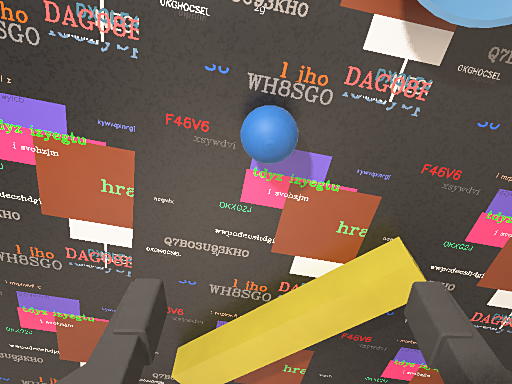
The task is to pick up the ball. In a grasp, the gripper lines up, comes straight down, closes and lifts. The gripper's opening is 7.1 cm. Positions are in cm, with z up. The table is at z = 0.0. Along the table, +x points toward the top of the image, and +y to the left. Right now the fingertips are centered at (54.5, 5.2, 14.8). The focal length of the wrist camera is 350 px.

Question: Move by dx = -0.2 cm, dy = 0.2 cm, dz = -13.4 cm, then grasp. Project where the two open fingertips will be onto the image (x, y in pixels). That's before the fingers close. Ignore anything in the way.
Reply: (213, 137) and (326, 138)

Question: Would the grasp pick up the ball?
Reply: Yes.

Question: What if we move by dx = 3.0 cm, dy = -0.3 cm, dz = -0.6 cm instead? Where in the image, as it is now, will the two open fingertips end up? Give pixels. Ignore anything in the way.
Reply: (169, 198) and (436, 200)
